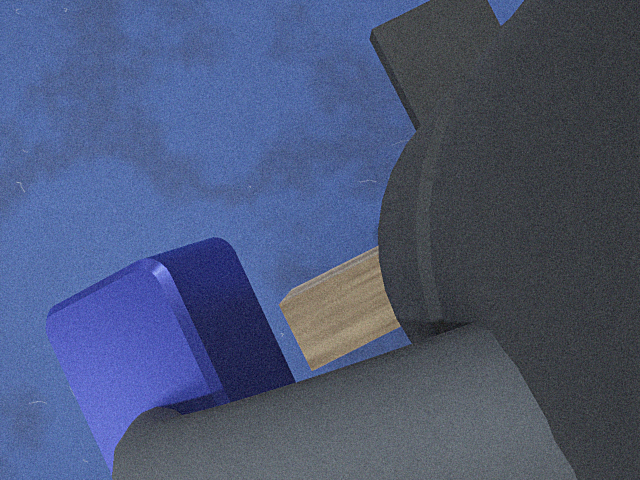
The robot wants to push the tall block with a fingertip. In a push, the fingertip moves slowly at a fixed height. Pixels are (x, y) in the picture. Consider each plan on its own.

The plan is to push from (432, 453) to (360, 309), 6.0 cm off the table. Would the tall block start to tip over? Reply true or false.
true

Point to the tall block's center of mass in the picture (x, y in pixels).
(351, 296)

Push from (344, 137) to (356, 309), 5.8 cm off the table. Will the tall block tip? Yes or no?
Yes
